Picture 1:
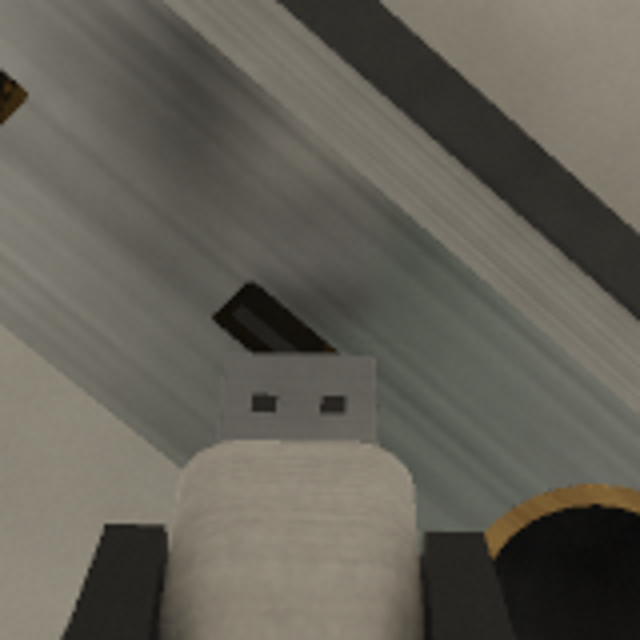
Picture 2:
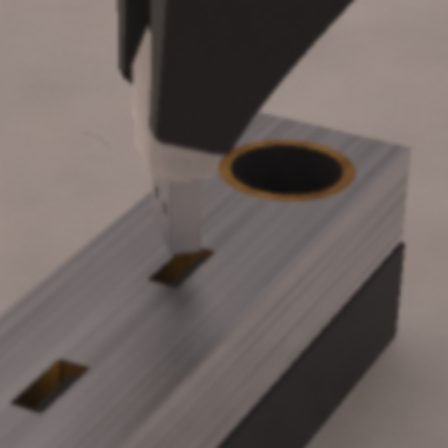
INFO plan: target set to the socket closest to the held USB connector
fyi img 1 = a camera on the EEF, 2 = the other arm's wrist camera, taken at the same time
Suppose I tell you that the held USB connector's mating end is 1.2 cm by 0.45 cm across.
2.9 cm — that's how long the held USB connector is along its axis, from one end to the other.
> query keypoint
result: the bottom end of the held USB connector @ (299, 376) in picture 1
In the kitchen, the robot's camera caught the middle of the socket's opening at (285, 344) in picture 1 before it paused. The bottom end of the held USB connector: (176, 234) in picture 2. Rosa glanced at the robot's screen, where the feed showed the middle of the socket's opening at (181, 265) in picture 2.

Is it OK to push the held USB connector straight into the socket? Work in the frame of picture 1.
Not yet. Twist the held USB connector 42° clockwise, as seen from its rear end. Shift the held USB connector 1 mm left and 1 mm away from the camera. Then guide it straight in.
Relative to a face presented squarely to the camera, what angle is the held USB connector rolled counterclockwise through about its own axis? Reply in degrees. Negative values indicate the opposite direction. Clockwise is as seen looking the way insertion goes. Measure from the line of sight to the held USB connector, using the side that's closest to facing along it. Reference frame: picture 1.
0
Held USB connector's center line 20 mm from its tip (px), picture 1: (292, 596)
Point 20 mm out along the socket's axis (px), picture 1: (274, 544)
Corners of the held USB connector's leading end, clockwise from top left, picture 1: (225, 350), (375, 353), (372, 401), (224, 399)
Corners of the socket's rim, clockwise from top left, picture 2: (146, 279), (186, 243), (216, 251), (176, 288)
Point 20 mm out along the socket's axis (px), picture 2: (180, 135)
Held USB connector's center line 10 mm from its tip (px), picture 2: (175, 170)
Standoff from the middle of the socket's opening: 4 mm
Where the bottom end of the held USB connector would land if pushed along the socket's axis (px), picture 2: (176, 261)
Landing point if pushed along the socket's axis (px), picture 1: (300, 339)
